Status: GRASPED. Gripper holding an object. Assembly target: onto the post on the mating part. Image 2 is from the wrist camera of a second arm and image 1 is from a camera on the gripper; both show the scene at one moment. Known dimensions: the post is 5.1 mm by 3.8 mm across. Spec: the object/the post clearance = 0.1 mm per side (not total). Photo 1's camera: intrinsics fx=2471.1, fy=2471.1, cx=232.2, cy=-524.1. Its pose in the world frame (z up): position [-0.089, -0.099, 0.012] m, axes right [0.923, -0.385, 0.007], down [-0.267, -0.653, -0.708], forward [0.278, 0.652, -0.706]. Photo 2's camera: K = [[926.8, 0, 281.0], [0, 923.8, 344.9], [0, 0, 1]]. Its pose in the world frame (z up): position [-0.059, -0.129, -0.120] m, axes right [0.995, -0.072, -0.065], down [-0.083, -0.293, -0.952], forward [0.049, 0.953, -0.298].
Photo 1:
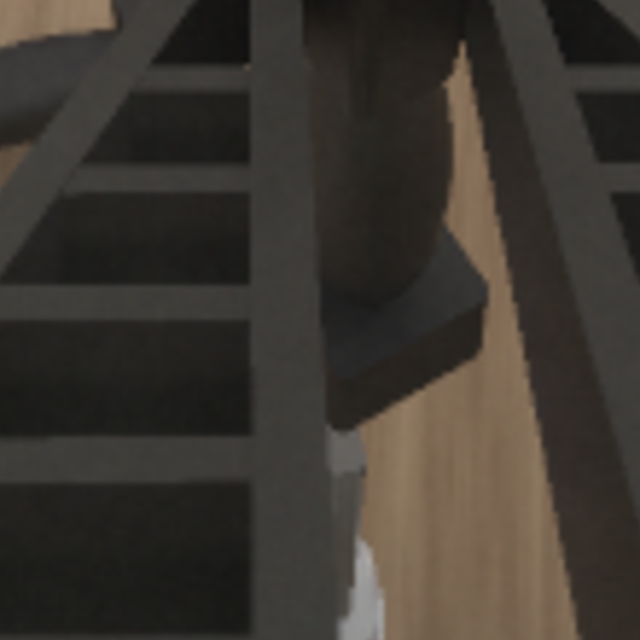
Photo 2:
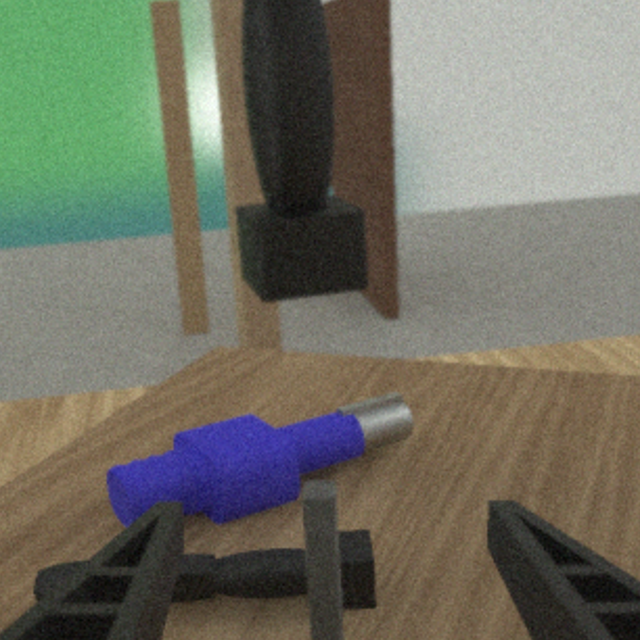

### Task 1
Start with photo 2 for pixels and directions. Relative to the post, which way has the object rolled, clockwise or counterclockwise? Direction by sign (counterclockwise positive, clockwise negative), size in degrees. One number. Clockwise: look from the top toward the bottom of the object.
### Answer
19
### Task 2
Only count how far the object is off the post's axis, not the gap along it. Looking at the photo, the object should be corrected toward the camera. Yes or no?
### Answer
No
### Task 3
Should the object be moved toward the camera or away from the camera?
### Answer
away from the camera
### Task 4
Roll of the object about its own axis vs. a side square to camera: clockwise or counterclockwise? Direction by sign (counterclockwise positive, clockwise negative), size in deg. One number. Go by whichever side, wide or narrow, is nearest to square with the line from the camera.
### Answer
12
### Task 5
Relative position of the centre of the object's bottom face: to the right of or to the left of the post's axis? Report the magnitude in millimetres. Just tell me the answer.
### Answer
0.5 mm left
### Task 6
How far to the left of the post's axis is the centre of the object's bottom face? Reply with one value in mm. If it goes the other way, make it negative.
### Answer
0.5
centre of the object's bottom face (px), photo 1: (360, 315)
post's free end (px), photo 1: (336, 439)
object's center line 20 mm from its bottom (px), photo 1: (369, 162)
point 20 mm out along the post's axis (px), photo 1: (346, 314)
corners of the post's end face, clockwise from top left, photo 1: (303, 412), (352, 402), (368, 467), (318, 477)
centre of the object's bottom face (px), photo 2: (302, 283)
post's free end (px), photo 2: (319, 489)
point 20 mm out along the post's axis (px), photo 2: (309, 331)
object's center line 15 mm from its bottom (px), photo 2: (292, 143)
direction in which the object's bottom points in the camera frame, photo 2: [0.08, 0.95, 0.30]
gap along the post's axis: 26.4 mm
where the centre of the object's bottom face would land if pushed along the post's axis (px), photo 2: (315, 502)
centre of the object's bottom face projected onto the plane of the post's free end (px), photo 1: (344, 482)
